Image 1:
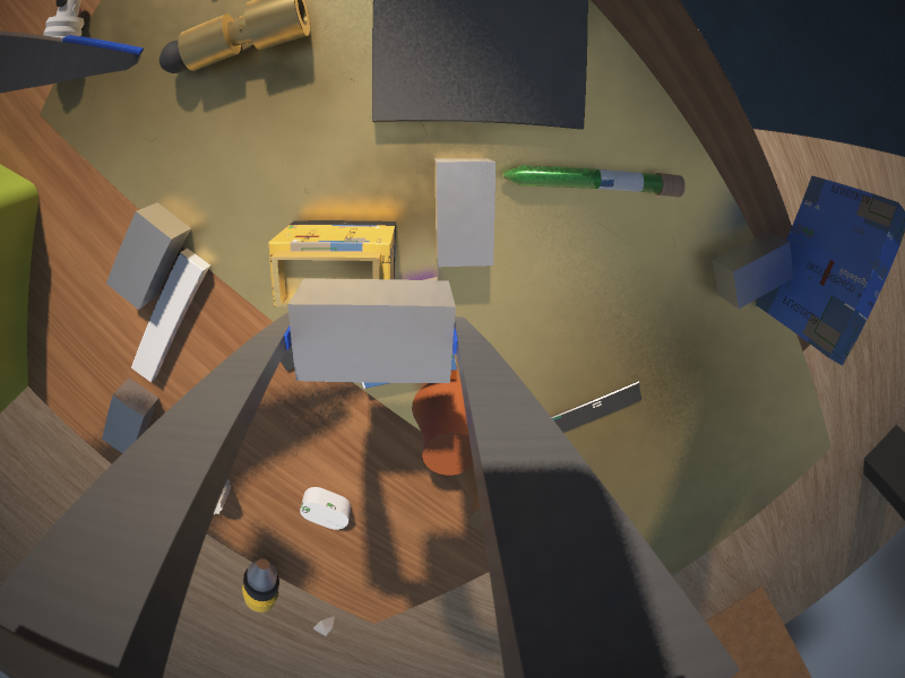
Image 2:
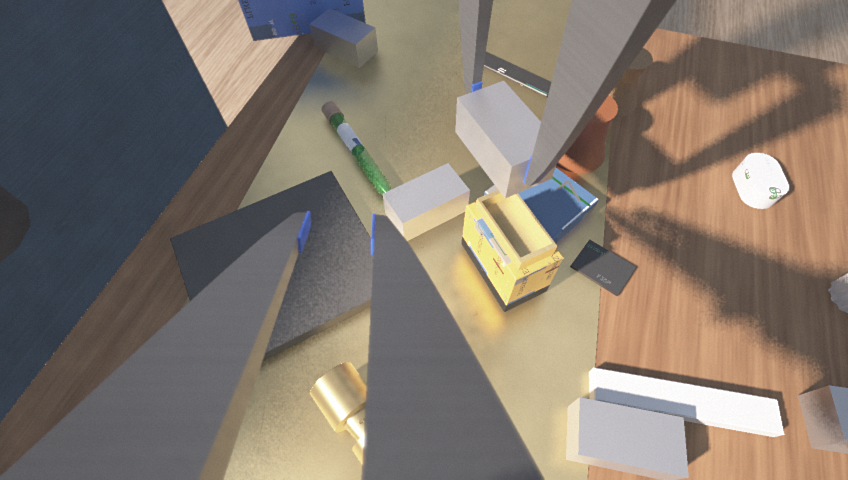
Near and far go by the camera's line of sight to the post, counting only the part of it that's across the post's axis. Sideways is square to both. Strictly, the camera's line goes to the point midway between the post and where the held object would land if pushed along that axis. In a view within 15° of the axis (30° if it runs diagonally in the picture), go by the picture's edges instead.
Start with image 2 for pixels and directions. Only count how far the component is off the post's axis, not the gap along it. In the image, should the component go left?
No
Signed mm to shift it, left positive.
-14.8 mm
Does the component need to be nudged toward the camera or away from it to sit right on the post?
Toward it
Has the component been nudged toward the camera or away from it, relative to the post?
Away from it
